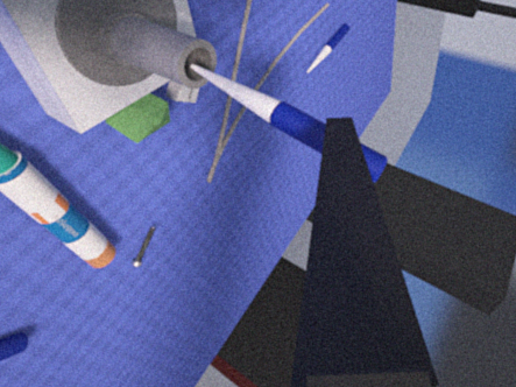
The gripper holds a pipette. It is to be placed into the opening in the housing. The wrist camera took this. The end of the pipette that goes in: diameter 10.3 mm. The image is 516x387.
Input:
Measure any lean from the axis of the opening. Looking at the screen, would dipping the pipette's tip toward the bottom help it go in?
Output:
Yes
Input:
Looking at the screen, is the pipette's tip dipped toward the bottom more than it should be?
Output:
No
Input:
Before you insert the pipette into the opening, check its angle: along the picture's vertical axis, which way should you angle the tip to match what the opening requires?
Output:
Down
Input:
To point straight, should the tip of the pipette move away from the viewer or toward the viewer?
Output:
away
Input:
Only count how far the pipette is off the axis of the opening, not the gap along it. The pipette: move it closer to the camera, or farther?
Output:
Farther
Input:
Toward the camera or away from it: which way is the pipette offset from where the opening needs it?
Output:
Toward
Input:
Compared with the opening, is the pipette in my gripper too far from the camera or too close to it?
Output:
It's too close to the camera.
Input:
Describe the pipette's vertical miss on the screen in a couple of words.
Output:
Too far down
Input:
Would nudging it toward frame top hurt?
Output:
No
